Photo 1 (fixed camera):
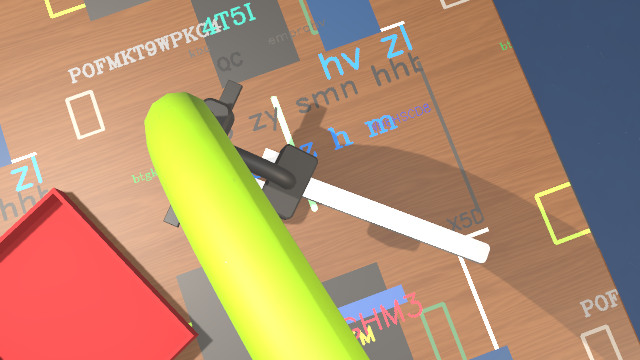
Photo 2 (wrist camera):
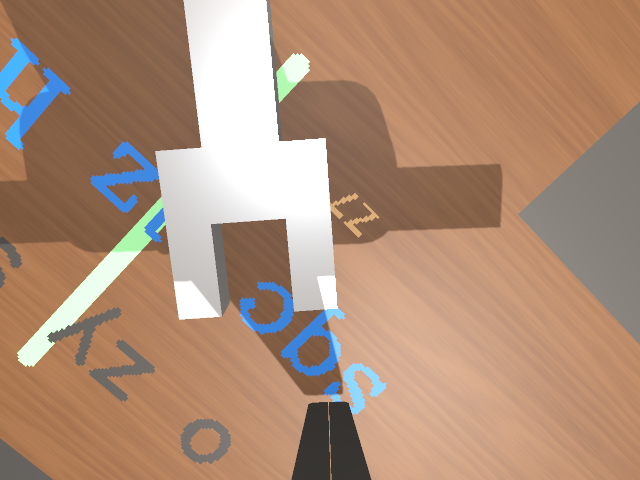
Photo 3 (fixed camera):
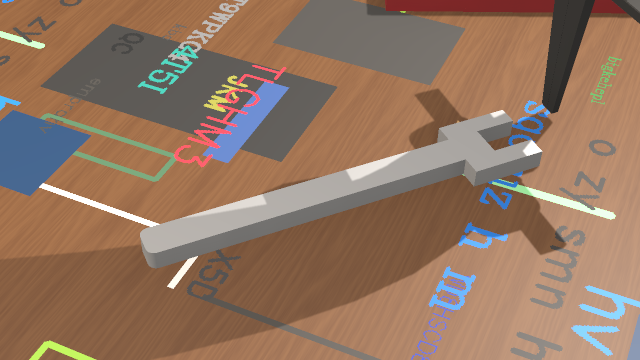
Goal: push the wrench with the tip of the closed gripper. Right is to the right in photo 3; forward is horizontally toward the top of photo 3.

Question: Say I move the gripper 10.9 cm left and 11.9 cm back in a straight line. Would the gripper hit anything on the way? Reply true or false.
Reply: true
